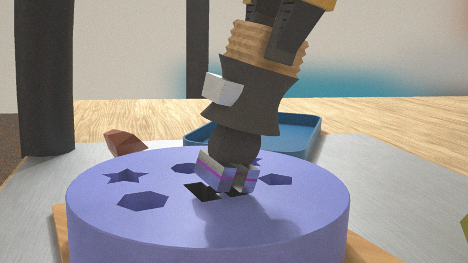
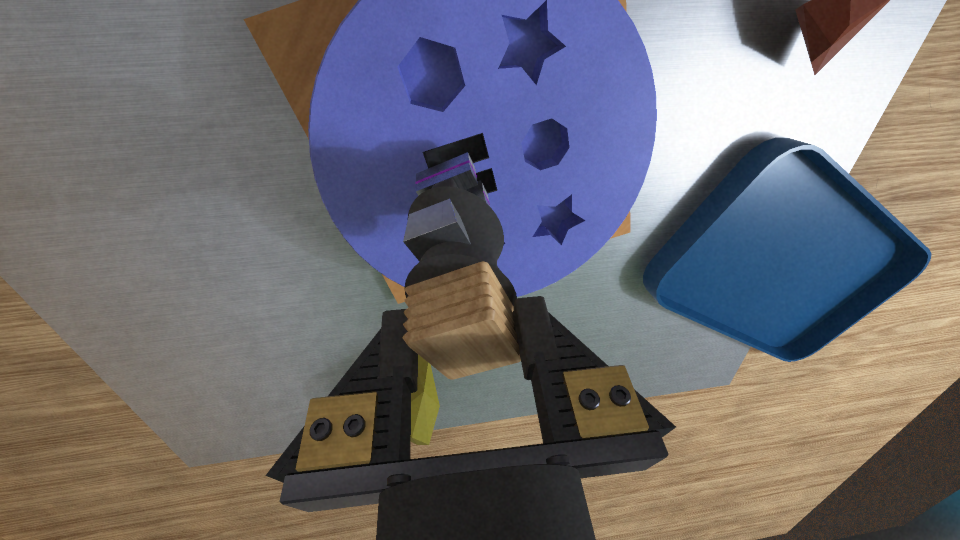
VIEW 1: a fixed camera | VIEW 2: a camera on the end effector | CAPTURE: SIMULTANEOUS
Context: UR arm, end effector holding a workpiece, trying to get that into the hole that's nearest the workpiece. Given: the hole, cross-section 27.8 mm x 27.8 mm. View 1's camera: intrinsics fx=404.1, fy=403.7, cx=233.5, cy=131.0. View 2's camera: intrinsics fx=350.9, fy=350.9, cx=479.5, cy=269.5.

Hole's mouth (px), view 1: (215, 189)
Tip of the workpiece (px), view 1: (222, 182)
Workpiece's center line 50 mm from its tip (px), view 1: (250, 97)
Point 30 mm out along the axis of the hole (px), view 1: (216, 138)
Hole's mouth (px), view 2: (461, 172)
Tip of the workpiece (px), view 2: (453, 183)
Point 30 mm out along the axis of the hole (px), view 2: (469, 196)
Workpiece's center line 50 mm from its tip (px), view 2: (460, 263)
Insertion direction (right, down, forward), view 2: [-0.14, -0.55, 0.82]
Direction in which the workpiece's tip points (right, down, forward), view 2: [-0.10, -0.76, 0.64]
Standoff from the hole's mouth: 5.3 mm
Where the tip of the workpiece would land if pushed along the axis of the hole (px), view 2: (452, 179)
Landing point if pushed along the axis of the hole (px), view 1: (222, 191)

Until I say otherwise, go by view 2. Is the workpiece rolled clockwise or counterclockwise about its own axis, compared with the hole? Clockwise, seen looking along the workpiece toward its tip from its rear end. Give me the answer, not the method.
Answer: Counterclockwise

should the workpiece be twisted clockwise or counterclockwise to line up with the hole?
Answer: clockwise

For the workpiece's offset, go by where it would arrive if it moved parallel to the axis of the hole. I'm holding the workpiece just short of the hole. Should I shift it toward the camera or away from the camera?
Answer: I should shift it toward the camera.

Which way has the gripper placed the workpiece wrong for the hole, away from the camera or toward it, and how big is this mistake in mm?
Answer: Away from the camera, 2.2 mm.

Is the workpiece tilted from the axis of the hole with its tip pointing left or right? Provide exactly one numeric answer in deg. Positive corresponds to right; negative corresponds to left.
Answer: +5

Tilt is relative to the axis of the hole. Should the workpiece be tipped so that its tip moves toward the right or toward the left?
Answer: Its tip should move toward the left.

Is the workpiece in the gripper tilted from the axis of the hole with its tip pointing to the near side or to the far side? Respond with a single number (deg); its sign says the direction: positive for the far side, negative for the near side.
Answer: -15

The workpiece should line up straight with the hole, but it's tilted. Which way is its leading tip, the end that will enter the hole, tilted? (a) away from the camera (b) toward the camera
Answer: b

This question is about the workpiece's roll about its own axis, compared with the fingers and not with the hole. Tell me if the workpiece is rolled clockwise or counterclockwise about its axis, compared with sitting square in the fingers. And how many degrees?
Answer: Counterclockwise, 20°
